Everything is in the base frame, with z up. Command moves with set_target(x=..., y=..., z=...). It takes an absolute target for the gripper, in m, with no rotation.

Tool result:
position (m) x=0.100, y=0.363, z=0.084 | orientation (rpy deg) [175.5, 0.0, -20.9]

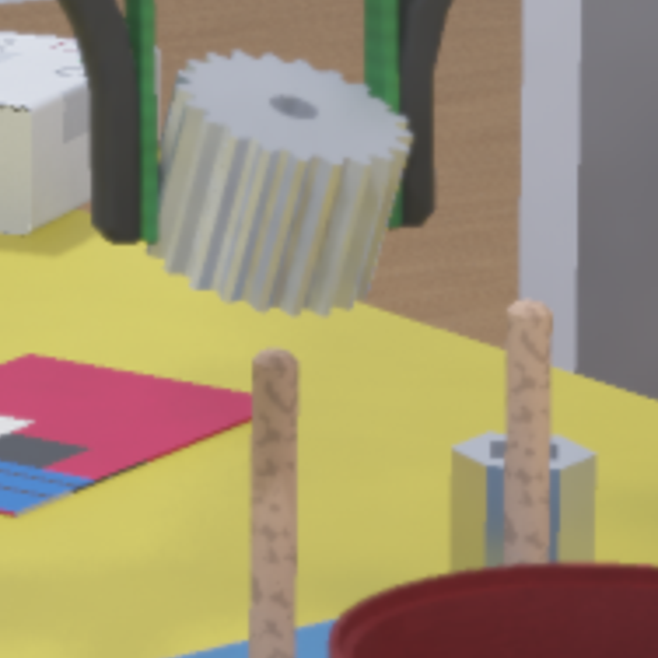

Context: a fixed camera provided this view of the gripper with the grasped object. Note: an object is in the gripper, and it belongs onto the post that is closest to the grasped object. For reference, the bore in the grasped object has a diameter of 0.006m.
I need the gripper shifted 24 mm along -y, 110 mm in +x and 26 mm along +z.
set_target(x=0.210, y=0.339, z=0.110)
